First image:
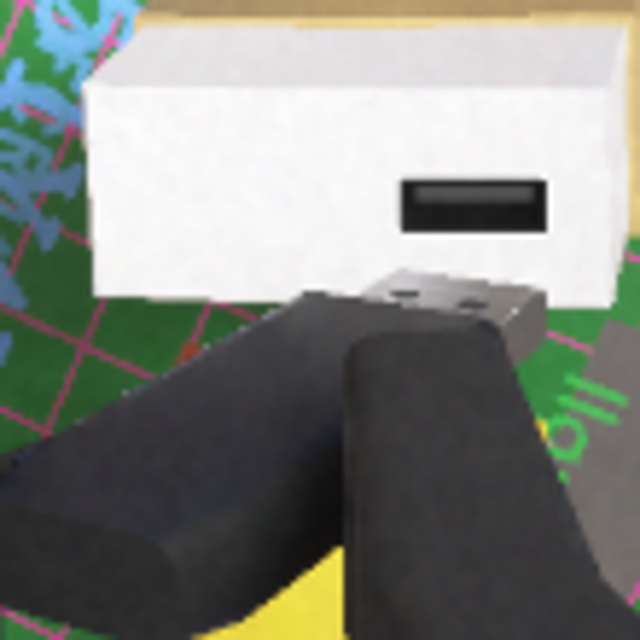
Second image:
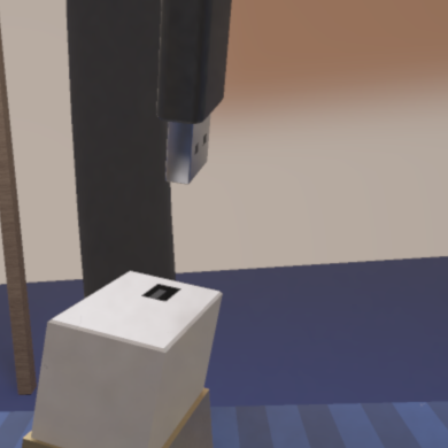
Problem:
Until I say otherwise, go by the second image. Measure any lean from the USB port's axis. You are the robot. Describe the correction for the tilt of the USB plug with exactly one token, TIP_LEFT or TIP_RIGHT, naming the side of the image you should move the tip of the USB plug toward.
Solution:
TIP_LEFT
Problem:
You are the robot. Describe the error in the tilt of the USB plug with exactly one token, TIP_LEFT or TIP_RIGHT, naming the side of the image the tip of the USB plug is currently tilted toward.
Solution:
TIP_RIGHT
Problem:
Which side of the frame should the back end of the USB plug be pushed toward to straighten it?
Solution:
Right
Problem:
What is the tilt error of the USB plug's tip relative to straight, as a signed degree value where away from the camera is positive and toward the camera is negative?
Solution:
+16°
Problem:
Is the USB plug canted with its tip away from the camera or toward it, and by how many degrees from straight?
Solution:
Tip away from the camera, 16°
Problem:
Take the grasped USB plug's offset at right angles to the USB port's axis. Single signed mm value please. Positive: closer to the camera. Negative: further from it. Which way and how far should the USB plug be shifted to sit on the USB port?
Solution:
2.9
